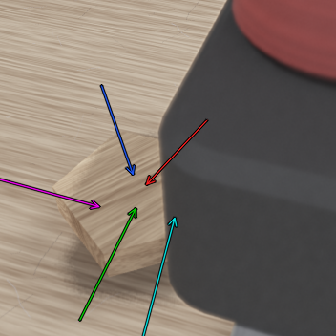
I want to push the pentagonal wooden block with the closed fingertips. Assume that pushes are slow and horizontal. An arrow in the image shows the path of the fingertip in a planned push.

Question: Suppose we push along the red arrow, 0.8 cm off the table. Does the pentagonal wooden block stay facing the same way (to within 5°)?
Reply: Yes
